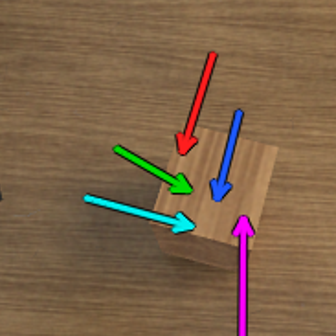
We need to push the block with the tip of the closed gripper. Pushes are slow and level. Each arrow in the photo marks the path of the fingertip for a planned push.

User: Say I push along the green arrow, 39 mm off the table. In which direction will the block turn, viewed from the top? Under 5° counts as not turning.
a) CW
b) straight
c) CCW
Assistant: b

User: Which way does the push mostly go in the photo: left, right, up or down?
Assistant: right

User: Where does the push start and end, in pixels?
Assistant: From [116, 148] to [188, 190]
